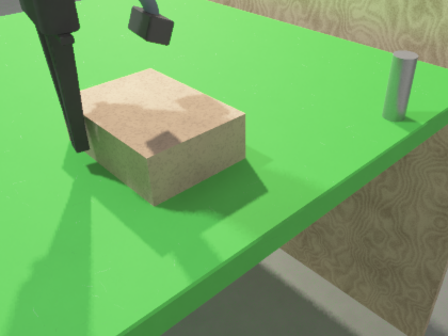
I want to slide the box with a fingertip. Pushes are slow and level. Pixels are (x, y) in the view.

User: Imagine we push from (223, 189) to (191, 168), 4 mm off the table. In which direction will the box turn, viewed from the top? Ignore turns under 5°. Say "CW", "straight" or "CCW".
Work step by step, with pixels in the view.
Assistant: In the view, it goes mostly left.
The center of mass is at (152, 127). Projected to the push's height, it's at (154, 145).
The push's line passes through the center of mass.
Pushing left, through the center of mass, slides it with almost no turn.
Answer: straight
